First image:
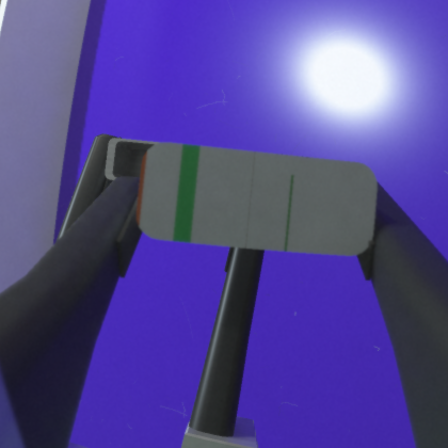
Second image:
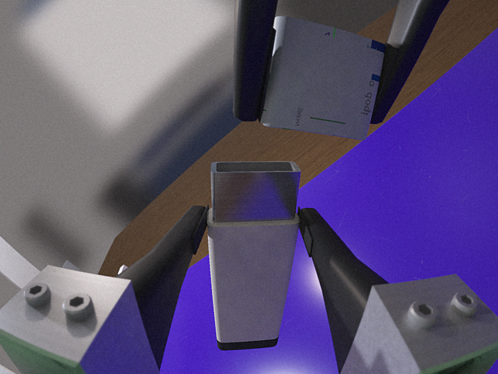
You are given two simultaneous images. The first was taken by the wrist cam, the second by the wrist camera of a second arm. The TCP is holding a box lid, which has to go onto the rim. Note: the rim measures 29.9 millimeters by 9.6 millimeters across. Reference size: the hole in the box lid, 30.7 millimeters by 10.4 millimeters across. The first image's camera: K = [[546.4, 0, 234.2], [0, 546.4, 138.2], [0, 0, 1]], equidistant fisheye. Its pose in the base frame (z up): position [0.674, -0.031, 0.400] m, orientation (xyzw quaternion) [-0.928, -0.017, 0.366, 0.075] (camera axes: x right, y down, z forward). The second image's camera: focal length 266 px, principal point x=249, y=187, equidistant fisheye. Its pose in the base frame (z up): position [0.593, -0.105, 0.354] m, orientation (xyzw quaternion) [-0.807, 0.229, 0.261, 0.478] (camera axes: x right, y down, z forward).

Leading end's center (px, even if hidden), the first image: x=239, y=200
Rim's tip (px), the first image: x=170, y=164
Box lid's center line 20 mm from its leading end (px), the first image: x=251, y=200
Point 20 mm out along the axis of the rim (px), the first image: x=157, y=156
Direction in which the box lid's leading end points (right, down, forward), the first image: [-0.08, 0.11, 0.99]
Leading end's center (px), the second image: x=312, y=128
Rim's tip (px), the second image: x=255, y=166
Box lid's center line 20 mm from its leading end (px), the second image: x=324, y=64
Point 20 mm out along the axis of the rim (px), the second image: x=258, y=107
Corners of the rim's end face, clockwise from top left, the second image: x=211, y=162, x=294, y=161, x=302, y=171, x=210, y=172
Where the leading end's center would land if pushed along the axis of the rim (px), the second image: x=307, y=173
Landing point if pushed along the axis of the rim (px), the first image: x=240, y=201

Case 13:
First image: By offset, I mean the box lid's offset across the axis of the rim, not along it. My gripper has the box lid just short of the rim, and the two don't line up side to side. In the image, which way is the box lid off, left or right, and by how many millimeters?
Right, 15.5 mm

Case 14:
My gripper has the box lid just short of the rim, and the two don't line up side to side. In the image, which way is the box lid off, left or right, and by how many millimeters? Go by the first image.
Right, 15.5 mm

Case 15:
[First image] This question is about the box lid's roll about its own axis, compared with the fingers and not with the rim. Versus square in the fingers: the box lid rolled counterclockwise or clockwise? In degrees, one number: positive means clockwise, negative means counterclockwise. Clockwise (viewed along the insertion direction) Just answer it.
+5

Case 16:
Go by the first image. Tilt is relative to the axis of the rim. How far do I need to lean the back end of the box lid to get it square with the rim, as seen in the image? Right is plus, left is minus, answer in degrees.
-6°

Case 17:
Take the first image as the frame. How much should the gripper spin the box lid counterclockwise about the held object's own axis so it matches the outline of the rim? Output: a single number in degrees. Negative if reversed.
0

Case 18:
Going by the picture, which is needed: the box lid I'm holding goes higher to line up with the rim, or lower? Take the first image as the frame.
higher

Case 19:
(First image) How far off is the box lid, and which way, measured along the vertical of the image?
8.1 mm toward the bottom

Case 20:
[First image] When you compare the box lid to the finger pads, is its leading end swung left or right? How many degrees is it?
6 degrees left

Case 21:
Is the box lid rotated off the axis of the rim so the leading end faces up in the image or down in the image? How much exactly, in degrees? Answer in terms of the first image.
1 degree up

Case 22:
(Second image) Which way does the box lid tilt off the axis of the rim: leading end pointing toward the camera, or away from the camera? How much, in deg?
1 degree toward

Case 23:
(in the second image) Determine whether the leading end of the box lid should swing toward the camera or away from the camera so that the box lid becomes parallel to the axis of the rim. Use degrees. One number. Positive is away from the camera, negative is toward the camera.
+1
